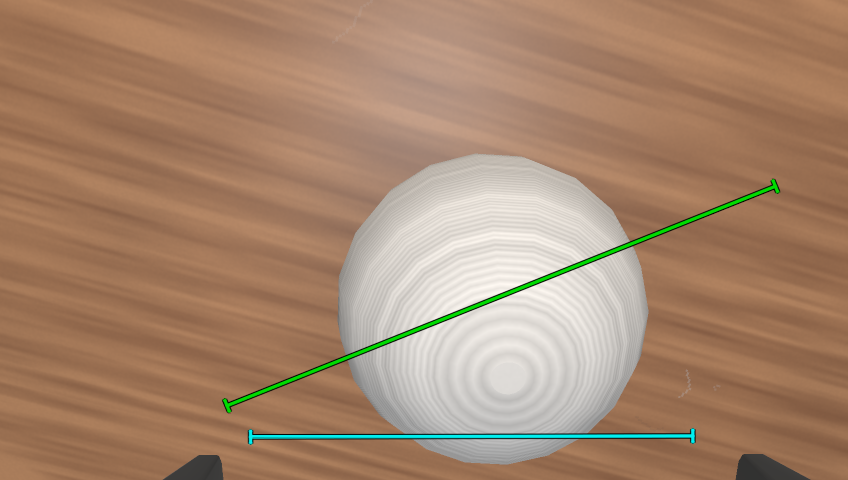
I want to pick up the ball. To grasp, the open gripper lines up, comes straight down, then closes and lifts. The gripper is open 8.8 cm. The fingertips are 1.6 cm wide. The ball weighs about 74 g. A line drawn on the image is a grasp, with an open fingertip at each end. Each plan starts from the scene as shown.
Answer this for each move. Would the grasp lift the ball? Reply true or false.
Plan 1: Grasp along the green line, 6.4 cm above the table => false
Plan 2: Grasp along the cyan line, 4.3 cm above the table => false
